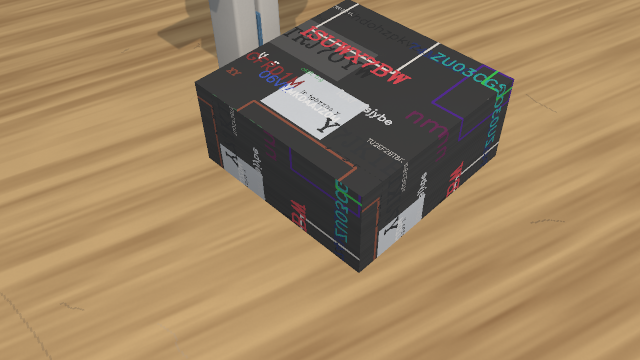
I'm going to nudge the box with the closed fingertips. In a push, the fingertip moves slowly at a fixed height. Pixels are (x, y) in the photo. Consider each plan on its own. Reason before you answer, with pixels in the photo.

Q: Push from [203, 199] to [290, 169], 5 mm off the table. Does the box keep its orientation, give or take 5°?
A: Center of mass: [352, 120]
The line of the push goes through the center of mass.
That leaves almost no lever to turn it.
Answer: Yes.

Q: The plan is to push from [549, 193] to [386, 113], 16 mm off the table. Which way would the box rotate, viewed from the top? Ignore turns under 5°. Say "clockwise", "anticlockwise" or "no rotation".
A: Center of mass: [352, 120]
Looking along the push, its line passes 16 mm right of the center of mass.
Pushing on the right turns it counterclockwise.
Answer: anticlockwise
